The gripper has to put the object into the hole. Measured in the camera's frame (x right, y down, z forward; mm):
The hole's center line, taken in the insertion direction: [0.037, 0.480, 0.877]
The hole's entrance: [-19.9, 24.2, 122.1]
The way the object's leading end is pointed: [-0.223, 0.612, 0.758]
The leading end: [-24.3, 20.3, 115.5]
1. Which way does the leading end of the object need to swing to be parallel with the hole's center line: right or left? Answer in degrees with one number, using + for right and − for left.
15
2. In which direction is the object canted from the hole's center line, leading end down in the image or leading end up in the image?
Down
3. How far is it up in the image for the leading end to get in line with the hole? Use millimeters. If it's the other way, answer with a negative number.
-0.2
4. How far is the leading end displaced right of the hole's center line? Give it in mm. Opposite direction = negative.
-4.1
